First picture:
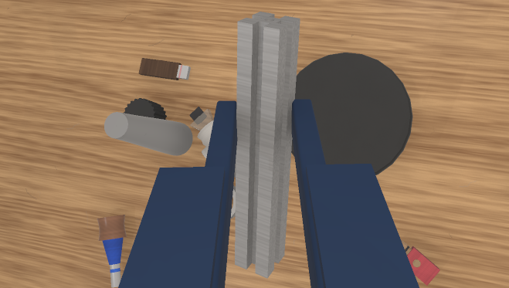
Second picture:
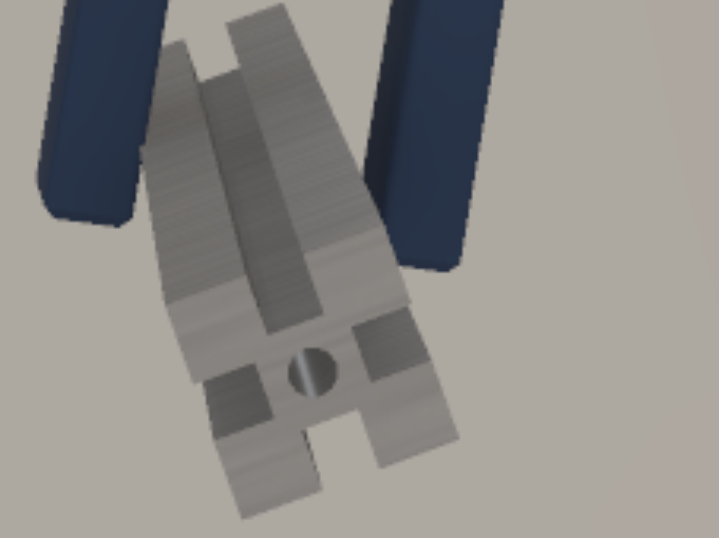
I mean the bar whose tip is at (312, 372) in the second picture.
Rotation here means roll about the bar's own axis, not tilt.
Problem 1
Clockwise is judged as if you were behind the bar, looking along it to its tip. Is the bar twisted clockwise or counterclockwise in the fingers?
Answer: Clockwise

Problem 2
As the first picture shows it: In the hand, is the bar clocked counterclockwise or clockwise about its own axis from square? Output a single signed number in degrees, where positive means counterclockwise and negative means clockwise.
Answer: -29

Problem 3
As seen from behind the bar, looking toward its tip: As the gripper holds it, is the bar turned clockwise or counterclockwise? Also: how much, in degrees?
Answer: 29° clockwise
